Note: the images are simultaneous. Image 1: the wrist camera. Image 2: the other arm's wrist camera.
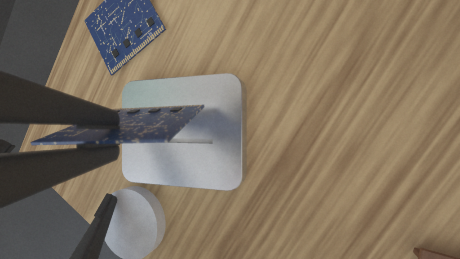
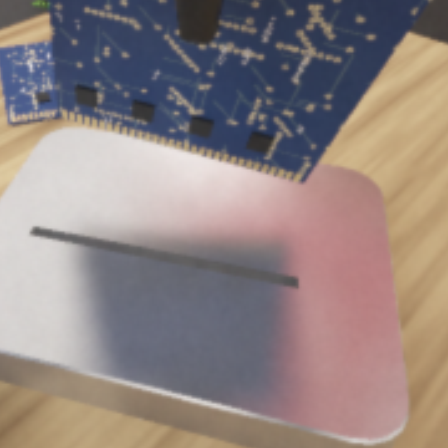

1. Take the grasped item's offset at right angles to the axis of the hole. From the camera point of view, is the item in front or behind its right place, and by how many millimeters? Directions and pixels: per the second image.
Behind, 22.3 mm
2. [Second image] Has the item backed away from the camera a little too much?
Yes
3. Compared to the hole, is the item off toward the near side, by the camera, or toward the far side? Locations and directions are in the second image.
Toward the far side, 22.3 mm.
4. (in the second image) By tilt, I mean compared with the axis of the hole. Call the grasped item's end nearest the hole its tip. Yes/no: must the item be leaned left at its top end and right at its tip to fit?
yes
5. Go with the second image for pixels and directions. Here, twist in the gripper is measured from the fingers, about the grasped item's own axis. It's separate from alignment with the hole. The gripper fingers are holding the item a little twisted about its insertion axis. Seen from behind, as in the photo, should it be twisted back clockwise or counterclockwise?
Clockwise
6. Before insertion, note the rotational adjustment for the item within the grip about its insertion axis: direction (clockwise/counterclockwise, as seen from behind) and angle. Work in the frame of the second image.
Clockwise, 2°
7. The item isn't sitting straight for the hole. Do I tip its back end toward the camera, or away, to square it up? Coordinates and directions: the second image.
Away
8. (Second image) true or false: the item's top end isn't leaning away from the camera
true
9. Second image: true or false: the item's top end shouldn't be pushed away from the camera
false
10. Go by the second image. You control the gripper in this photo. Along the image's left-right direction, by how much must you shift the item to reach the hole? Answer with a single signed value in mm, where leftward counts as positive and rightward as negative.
+4.3 mm
